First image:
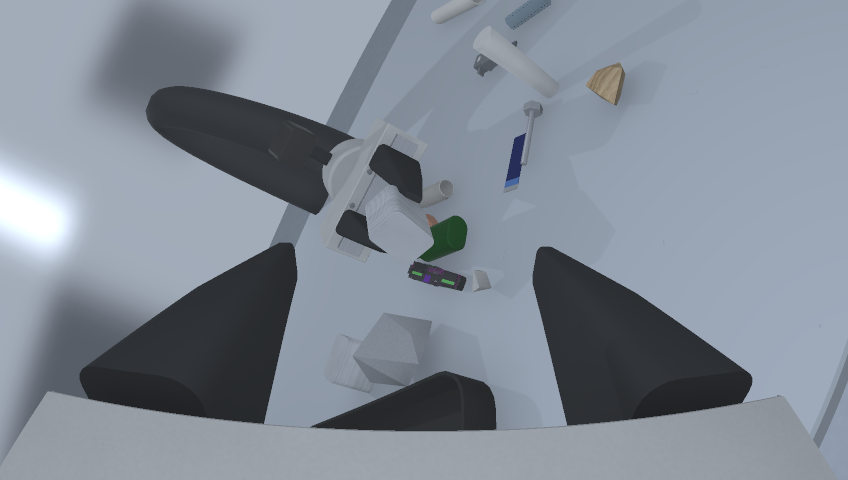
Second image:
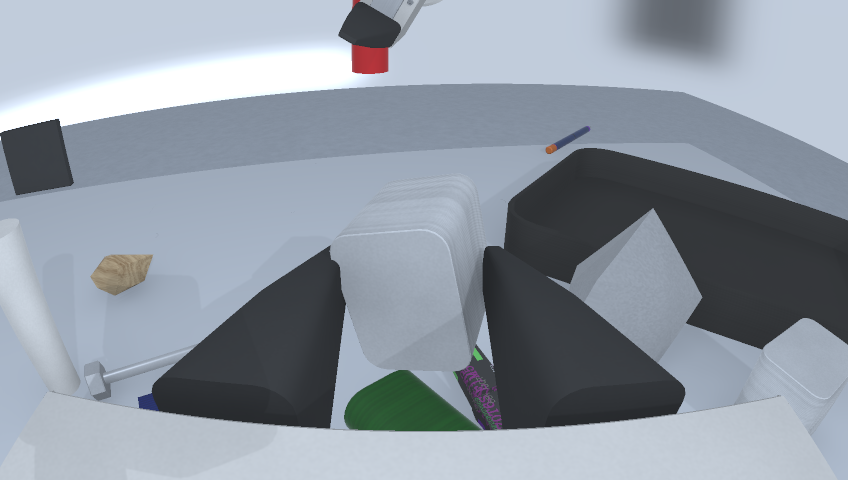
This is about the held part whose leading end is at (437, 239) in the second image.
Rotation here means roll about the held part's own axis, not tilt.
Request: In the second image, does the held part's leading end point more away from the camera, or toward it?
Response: Away
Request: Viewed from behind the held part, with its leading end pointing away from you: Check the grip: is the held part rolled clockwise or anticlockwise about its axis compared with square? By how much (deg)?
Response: 14° anticlockwise
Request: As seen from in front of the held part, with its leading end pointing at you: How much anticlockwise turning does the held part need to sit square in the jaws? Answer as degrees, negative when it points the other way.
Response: 14
